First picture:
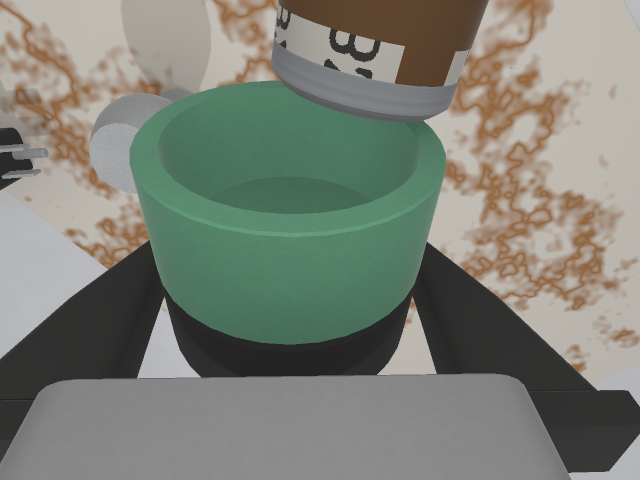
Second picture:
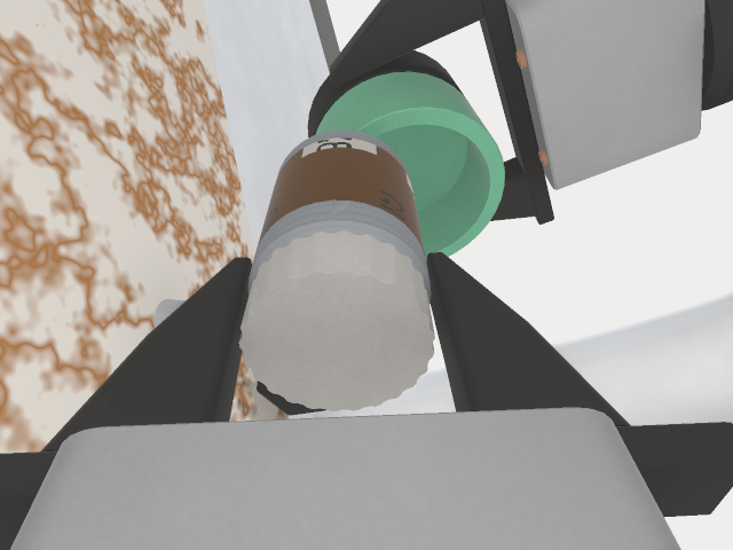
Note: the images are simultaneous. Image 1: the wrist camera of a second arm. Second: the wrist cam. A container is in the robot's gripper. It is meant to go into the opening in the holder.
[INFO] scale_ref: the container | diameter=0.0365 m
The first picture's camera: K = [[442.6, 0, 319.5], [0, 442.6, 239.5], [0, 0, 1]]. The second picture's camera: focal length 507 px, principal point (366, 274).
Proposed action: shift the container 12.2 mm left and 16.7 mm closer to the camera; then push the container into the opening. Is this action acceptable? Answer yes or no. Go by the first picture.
No. Tilt the container's tail end 8 degrees left and 5 degrees closer to the camera, pivoting on its leading end. Then make that move, and push it straight in.
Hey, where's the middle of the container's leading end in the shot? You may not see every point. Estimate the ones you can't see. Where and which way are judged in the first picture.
(359, 89)
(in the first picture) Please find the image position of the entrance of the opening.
(291, 136)
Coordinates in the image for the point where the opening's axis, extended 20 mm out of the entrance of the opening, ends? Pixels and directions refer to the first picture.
(292, 14)
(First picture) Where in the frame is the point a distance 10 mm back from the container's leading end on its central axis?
(371, 37)
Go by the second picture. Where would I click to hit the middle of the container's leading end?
(344, 192)
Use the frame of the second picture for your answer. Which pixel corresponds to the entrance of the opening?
(412, 199)
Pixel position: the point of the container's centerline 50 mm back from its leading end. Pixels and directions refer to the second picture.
(339, 314)
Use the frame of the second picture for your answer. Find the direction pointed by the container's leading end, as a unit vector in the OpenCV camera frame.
[-0.02, -0.60, 0.80]
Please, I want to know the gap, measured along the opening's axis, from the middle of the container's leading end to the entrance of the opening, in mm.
2.8 mm
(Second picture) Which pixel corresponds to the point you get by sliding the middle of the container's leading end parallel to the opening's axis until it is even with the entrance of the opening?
(343, 186)
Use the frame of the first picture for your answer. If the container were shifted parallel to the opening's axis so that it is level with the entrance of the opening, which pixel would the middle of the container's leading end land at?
(357, 102)
